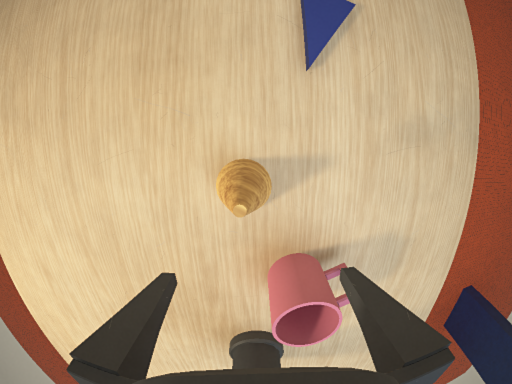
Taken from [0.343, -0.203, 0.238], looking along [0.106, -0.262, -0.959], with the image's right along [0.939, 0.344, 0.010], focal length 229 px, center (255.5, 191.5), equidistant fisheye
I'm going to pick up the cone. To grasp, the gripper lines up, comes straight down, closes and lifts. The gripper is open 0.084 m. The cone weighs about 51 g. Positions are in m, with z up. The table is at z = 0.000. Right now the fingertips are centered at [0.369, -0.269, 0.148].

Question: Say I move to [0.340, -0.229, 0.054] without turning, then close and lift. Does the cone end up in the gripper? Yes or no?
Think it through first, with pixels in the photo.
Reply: Open fingertips: [189, 157] and [290, 154]
Their height above the table: 0.054 m
Way in: clear.
Between the pads: nothing. They close 0.025 m to the side of it.
Answer: No

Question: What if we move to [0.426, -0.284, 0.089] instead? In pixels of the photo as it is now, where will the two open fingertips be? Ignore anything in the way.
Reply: [264, 267] and [362, 259]

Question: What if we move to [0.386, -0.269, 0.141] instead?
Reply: [209, 280] and [360, 271]

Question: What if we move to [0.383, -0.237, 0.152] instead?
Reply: [215, 239] and [393, 229]

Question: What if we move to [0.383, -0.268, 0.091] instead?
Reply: [217, 235] and [331, 231]
